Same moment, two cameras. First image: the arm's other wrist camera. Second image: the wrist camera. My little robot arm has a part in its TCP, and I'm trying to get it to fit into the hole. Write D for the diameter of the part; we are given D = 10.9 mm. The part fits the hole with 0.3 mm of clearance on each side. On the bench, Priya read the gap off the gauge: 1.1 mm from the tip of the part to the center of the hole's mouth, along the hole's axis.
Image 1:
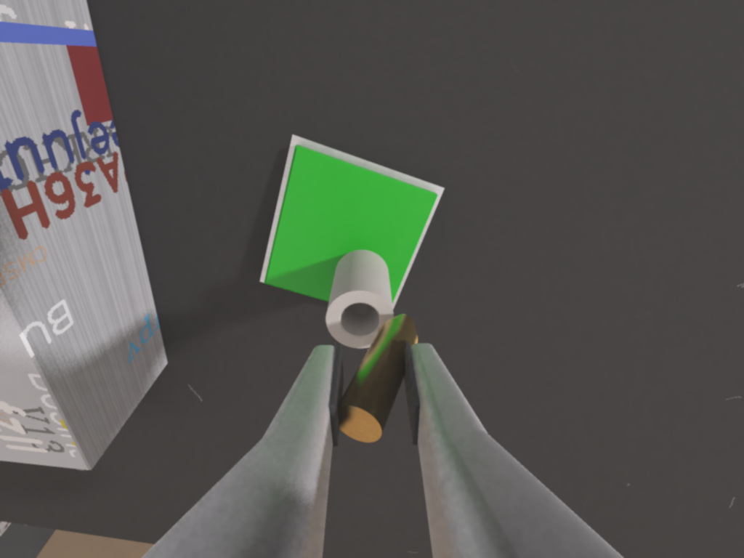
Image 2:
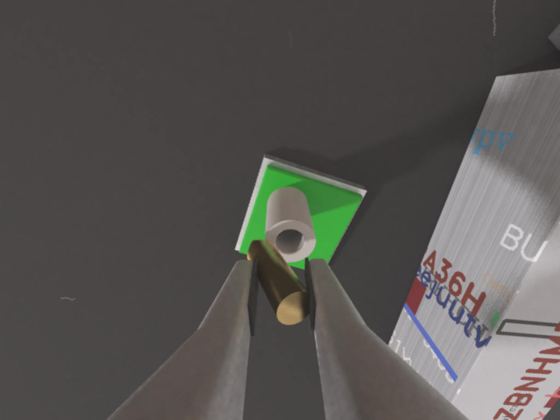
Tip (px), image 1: x=405, y=321
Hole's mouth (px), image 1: x=360, y=320
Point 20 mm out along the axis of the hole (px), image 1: x=358, y=365
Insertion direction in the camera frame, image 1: [-0.01, -0.44, 0.90]
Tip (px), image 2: x=256, y=244
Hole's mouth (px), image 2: x=290, y=242
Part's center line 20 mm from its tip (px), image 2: x=274, y=273
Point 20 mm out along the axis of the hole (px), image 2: x=292, y=277
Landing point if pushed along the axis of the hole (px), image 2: x=256, y=243
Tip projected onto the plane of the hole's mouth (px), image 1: x=404, y=319
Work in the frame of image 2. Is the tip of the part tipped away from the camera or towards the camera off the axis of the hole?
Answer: Away
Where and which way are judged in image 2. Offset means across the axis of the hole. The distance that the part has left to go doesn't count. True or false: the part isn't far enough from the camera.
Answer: False
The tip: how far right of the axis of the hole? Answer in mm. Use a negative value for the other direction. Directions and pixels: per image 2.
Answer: -13
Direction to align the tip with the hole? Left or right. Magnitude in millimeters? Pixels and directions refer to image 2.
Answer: 13 mm right
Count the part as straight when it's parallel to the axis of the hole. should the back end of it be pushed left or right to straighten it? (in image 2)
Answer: left
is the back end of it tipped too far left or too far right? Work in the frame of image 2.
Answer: right
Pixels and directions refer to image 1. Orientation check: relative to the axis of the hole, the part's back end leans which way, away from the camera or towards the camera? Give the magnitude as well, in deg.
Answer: 4° away
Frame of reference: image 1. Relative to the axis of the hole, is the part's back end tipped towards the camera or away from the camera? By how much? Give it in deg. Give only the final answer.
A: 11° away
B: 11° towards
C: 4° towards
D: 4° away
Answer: D
